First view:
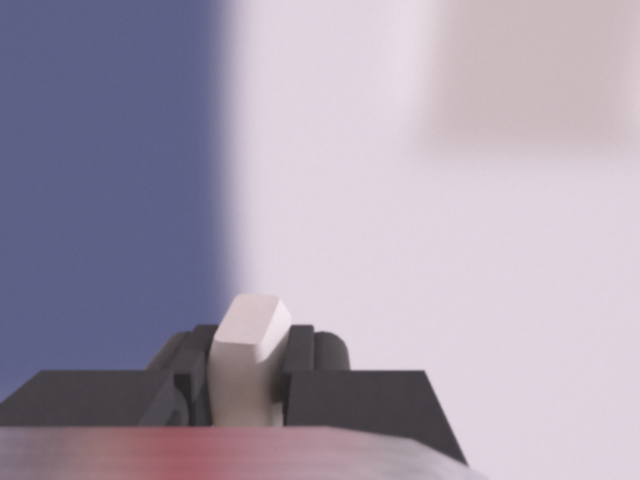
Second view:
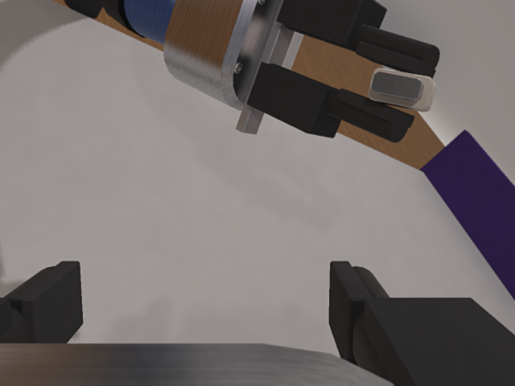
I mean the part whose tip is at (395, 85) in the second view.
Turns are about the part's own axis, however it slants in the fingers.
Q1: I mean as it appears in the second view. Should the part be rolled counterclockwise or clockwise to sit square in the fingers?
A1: Clockwise
